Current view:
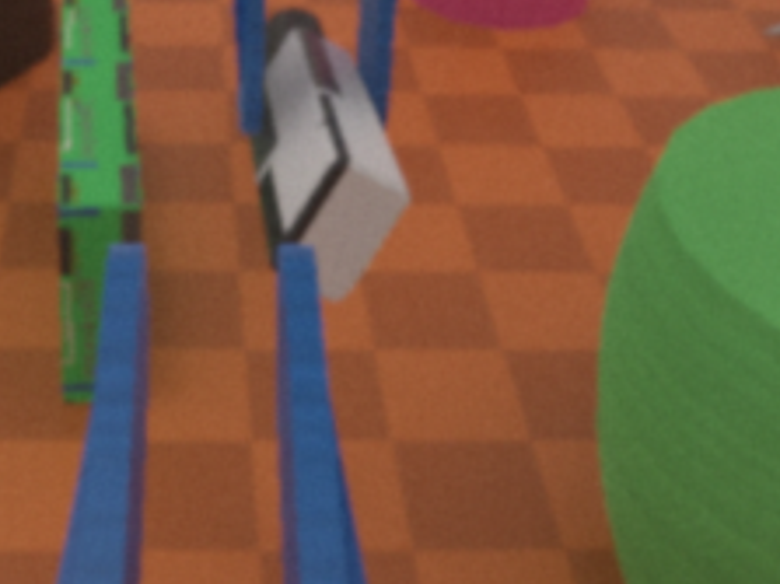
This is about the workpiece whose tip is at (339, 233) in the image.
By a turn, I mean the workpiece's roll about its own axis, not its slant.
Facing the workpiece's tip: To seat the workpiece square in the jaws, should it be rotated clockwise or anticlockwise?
Anticlockwise
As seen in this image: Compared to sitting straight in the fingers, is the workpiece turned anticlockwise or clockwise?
Clockwise
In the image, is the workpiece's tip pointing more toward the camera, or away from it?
Toward
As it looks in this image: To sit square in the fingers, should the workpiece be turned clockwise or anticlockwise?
Anticlockwise
